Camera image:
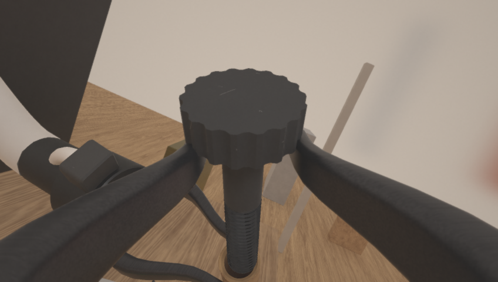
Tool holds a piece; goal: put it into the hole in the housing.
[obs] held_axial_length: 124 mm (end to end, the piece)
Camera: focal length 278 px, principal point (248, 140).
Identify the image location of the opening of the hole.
(239, 260)
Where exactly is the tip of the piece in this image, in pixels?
(242, 259)
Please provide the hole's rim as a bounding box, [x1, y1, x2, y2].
[223, 245, 255, 277]
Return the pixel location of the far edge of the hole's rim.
(238, 245)
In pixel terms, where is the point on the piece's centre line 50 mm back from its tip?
(242, 213)
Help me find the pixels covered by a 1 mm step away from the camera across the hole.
1.5
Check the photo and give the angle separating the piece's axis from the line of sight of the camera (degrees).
27.3°
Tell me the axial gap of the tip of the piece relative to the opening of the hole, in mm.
7.2 mm
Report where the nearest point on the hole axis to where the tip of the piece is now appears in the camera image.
(239, 257)
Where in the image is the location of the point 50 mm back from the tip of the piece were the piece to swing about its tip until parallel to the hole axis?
(239, 227)
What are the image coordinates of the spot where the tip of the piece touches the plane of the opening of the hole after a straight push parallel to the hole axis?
(242, 262)
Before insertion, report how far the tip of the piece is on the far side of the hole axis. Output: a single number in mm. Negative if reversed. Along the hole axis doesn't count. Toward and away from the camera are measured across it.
-1.6
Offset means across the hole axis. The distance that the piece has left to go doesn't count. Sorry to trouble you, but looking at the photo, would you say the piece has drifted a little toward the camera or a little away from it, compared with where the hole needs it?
toward
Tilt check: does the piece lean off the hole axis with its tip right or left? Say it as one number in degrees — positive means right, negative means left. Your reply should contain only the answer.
-2.9
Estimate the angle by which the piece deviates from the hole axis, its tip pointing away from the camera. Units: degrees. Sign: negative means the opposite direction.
-9.3
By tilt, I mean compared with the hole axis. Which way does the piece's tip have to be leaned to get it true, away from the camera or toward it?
Away
